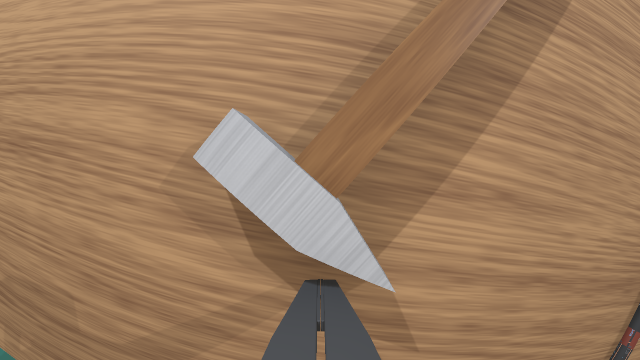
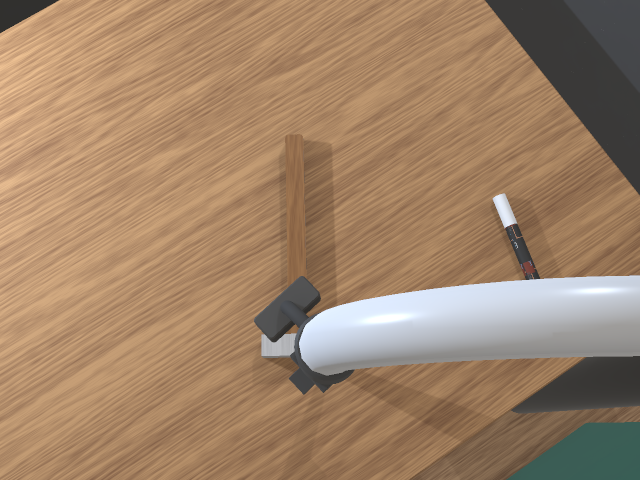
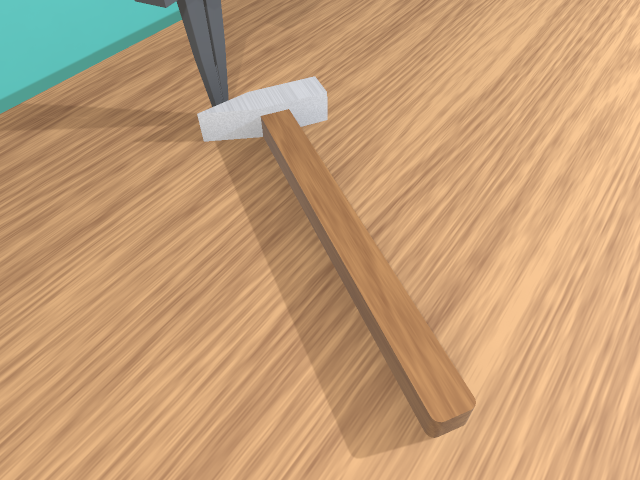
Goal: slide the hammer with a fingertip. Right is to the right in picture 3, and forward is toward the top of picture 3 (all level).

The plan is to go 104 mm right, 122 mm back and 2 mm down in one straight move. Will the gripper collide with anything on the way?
Yes.
